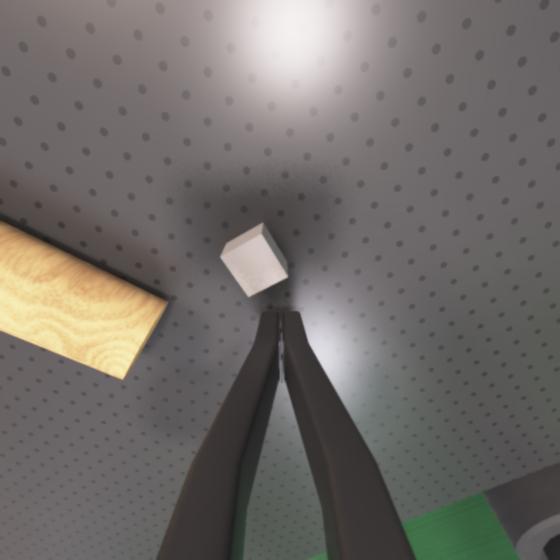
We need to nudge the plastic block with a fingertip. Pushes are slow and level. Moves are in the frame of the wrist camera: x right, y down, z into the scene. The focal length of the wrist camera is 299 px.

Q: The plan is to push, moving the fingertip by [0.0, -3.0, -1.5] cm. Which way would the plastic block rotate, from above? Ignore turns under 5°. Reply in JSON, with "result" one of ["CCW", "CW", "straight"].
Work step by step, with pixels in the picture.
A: The push goes from [281, 330] to [281, 269].
In the picture, it goes mostly up.
The center of mass is at [255, 259].
The push's line passes right of the center of mass.
Pushing up, right of the center of mass, turns it counterclockwise.
Answer: {"result": "CCW"}

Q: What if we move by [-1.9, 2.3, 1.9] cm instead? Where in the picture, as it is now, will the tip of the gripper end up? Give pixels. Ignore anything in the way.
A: [246, 366]
